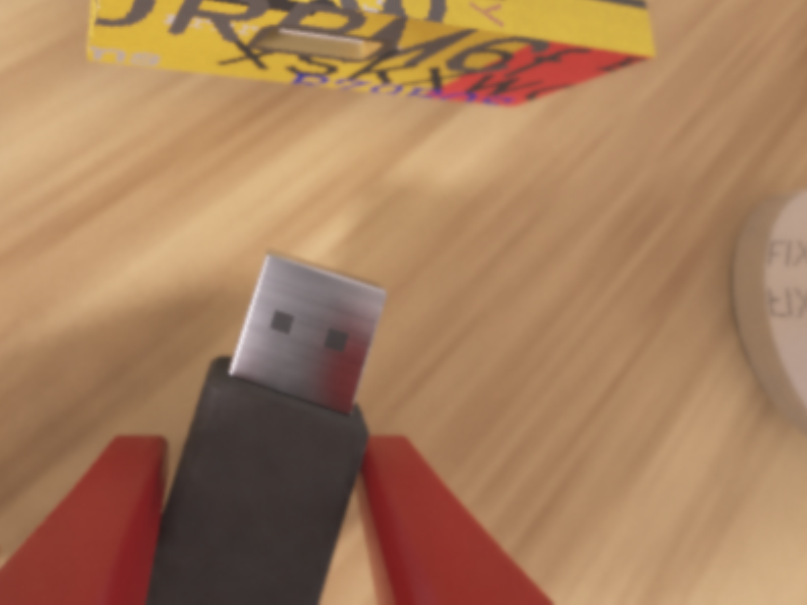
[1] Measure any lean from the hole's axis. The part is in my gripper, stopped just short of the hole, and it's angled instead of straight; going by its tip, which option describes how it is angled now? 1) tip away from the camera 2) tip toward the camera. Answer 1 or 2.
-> 2
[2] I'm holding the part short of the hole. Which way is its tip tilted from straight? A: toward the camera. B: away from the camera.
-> A
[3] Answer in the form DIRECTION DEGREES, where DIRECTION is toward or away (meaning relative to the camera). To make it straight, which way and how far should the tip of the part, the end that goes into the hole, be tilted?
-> away 8
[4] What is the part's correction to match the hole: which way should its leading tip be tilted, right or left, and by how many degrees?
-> Left, 19 degrees
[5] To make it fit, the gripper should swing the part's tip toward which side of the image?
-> Left
